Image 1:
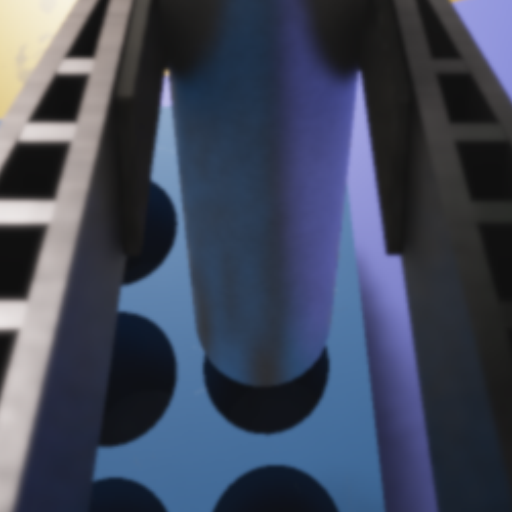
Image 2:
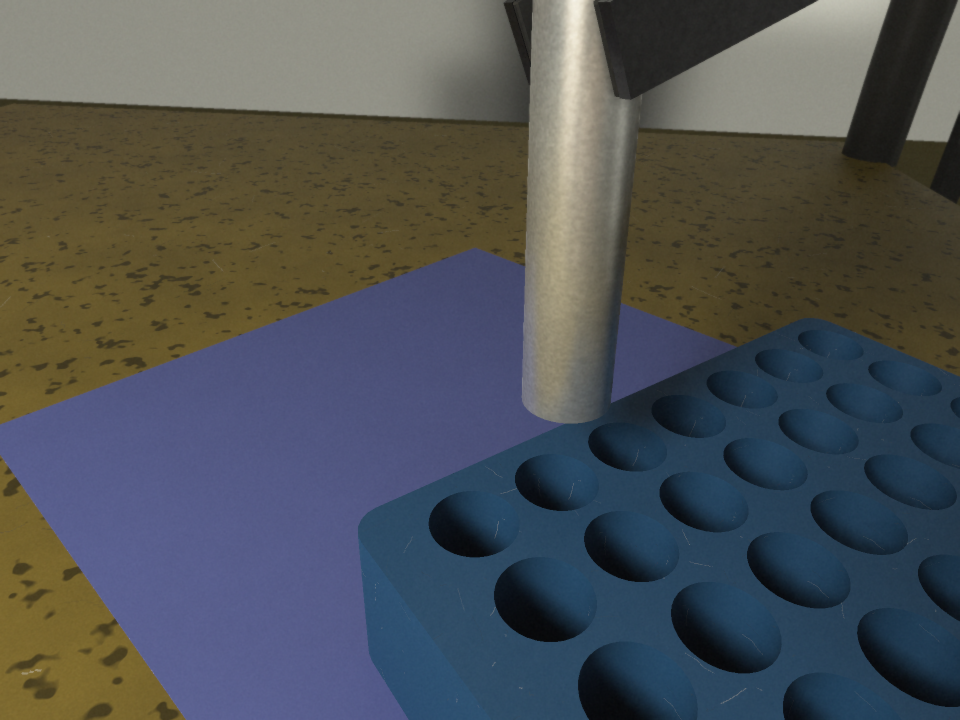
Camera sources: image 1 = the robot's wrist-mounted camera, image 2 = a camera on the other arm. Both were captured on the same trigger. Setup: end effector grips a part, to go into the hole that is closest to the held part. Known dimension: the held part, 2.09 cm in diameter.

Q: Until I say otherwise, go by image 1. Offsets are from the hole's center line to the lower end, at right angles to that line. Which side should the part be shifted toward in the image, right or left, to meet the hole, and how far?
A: Left, 0.9 mm
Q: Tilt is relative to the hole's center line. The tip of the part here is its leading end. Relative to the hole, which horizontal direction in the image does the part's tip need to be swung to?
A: Right
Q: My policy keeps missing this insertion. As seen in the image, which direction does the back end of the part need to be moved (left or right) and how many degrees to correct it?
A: Left, 4 degrees
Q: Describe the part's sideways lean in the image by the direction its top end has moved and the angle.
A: Right, 4°
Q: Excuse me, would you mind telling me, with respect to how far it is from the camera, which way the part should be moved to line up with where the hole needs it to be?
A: Farther from the camera
